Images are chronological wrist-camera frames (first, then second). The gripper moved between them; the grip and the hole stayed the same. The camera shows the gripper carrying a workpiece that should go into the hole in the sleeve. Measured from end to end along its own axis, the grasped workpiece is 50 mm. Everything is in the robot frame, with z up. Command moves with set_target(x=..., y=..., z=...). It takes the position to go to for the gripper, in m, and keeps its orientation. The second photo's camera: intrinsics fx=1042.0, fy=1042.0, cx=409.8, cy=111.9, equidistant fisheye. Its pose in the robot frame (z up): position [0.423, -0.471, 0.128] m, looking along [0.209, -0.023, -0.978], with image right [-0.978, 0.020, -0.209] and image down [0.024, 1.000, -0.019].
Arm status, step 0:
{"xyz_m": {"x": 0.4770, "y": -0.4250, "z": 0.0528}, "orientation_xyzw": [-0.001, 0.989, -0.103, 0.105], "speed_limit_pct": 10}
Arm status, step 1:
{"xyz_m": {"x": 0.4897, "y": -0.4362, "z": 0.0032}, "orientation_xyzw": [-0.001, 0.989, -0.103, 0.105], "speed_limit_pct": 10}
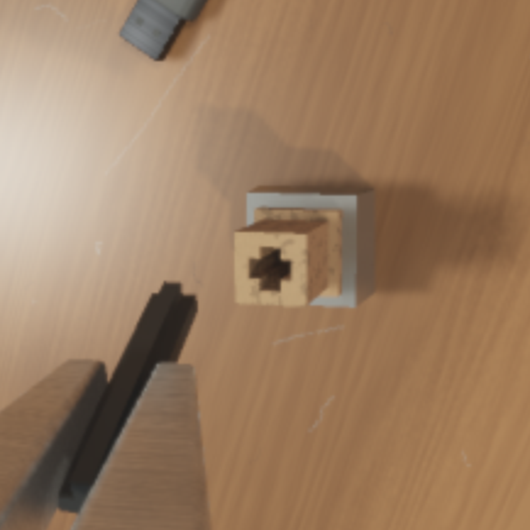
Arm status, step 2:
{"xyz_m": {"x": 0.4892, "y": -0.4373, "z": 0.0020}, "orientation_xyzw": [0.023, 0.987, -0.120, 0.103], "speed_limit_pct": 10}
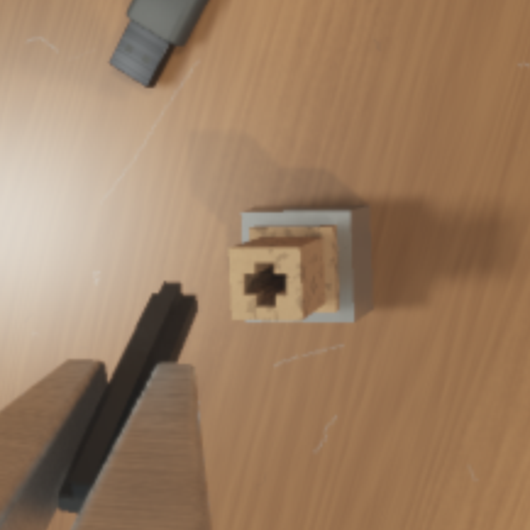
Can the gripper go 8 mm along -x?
set_target(x=0.4812, y=-0.4373, z=0.0020)
